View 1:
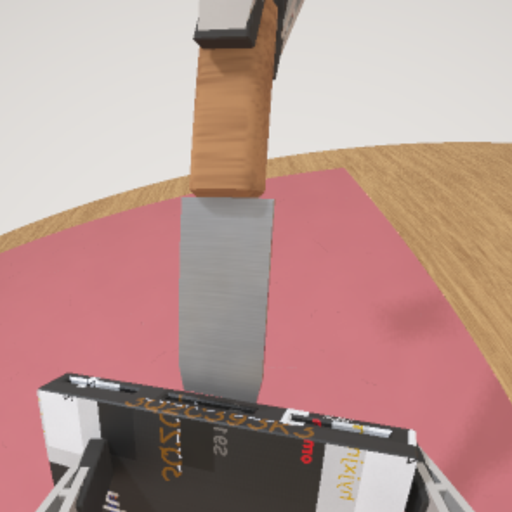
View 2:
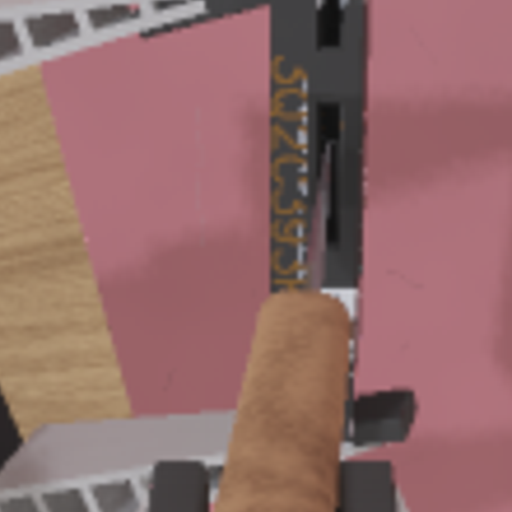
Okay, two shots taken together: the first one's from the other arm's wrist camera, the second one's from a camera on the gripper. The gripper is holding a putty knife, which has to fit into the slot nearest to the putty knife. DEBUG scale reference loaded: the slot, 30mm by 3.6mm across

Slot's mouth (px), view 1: (208,403)
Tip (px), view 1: (219,396)
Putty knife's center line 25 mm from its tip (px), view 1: (221,317)
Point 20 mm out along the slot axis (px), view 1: (209,341)
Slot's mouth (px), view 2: (328,177)
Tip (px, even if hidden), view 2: (326,200)
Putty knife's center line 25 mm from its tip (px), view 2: (318,251)
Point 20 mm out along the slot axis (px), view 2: (322,215)
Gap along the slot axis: 2.9 mm
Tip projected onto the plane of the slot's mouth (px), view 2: (327,194)
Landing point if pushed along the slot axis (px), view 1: (218,405)

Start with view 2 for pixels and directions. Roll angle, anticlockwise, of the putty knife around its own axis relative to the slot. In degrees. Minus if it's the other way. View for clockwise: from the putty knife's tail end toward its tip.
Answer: -2.5

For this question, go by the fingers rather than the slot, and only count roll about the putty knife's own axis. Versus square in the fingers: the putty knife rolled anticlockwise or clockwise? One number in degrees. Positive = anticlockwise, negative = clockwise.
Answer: -2.8

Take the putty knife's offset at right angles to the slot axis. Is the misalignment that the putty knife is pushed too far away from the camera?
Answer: Yes

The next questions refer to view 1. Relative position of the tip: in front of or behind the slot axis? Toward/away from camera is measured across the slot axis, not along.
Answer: In front
